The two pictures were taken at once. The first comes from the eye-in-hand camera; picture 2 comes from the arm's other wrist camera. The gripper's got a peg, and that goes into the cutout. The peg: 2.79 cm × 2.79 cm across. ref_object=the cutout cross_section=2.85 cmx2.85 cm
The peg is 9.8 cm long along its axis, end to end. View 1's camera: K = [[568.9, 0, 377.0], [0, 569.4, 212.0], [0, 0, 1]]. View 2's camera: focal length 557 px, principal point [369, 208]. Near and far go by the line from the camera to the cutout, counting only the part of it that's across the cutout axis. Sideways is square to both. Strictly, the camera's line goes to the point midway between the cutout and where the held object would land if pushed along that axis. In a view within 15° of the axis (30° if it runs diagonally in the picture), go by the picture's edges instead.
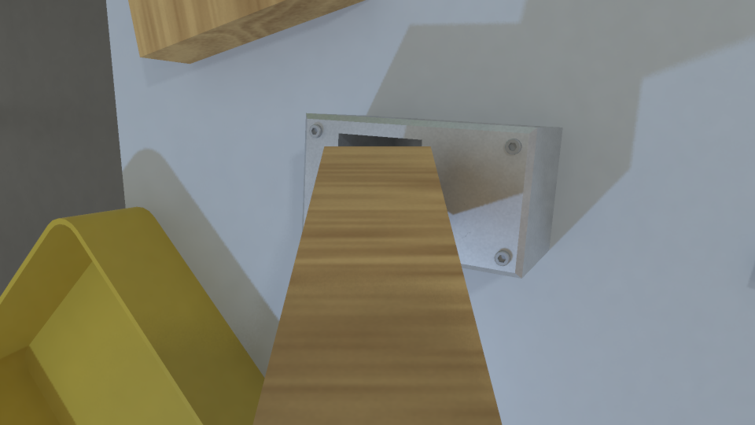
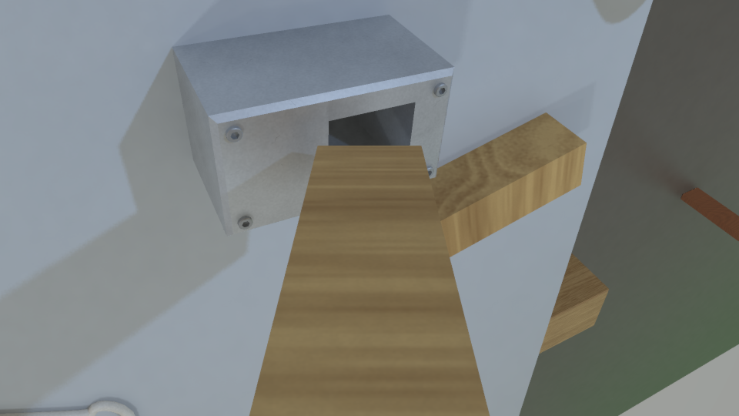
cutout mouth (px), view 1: [376, 182]
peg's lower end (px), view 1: [377, 194]
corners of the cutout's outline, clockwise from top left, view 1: [338, 133], [422, 139], [415, 234], [334, 221]
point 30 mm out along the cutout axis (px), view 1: [324, 192]
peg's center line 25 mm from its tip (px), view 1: [377, 238]
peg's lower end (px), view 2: [369, 193]
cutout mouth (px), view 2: [370, 151]
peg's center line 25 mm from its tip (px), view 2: [369, 236]
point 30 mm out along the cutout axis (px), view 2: [420, 210]
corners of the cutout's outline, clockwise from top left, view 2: [328, 121], [415, 102], [406, 176], [327, 198]
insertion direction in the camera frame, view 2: [-0.45, -0.61, 0.66]
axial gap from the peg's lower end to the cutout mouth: 18.7 mm
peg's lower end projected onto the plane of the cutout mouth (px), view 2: [341, 156]
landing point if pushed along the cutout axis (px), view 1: [405, 188]
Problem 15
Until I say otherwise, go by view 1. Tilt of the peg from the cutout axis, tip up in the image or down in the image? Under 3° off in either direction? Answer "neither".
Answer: up
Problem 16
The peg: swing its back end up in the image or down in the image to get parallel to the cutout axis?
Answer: up
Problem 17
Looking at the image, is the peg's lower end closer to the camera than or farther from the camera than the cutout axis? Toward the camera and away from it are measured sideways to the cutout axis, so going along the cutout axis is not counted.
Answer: closer
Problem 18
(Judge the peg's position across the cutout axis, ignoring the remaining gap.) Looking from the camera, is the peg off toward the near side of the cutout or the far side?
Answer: Near side
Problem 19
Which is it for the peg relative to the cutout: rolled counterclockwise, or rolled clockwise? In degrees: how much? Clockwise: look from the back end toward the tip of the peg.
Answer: 1° clockwise
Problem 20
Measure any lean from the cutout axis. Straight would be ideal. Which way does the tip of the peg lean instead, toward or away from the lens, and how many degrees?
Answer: Away from the lens, 22°
